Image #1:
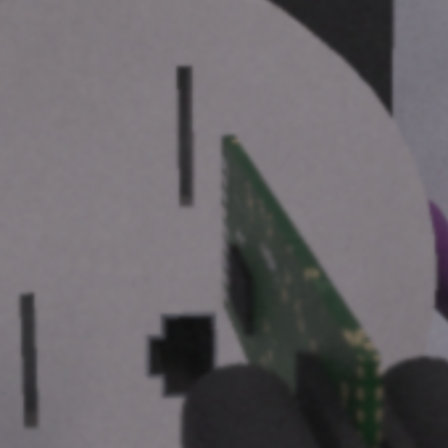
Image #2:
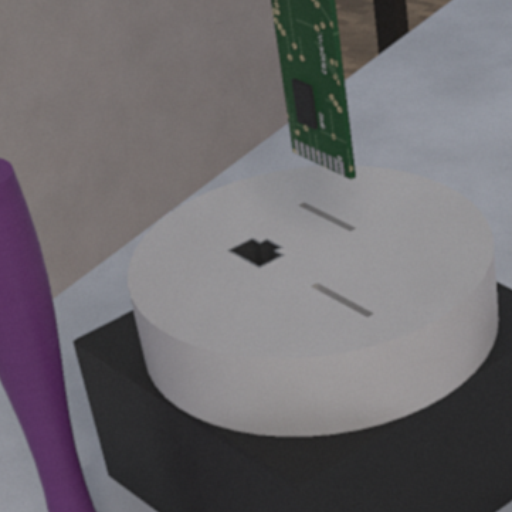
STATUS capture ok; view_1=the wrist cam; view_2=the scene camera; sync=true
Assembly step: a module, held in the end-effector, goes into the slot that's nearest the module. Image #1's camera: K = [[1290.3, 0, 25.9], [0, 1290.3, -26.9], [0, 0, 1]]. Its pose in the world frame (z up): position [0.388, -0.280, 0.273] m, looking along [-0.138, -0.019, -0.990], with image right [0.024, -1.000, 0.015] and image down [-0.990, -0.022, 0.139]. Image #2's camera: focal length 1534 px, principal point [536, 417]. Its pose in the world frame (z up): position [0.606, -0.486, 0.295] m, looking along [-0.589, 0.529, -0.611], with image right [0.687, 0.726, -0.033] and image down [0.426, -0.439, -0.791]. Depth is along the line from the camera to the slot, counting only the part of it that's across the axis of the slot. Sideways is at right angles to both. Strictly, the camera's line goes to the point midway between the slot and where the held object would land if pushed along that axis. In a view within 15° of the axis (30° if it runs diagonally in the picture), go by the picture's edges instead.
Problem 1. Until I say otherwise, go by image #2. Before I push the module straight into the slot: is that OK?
Yes. It's lined up and straight, so slide it straight in.
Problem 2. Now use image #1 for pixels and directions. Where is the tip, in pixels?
[228, 219]
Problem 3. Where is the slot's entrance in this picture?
[185, 137]
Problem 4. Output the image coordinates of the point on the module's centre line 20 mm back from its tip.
[261, 283]
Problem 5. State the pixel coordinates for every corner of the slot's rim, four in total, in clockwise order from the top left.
[176, 66], [192, 65], [194, 206], [179, 207]
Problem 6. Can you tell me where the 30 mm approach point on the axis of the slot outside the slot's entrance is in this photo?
[218, 200]
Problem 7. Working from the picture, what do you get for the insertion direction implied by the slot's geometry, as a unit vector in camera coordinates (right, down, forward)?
[-0.02, -0.14, 0.99]
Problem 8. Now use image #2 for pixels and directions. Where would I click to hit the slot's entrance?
[341, 299]
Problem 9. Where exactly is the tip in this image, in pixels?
[324, 165]
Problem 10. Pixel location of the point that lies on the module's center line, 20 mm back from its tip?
[313, 85]
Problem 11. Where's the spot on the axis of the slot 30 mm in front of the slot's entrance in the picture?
[327, 192]
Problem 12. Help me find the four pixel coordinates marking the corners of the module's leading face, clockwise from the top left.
[292, 152], [297, 150], [356, 177], [351, 180]
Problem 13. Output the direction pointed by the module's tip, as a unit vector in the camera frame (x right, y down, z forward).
[0.03, 0.79, 0.61]
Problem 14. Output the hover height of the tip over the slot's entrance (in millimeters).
37
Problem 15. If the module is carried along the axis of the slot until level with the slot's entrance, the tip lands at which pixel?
[341, 299]
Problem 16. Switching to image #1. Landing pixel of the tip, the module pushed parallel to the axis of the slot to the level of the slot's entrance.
[185, 136]
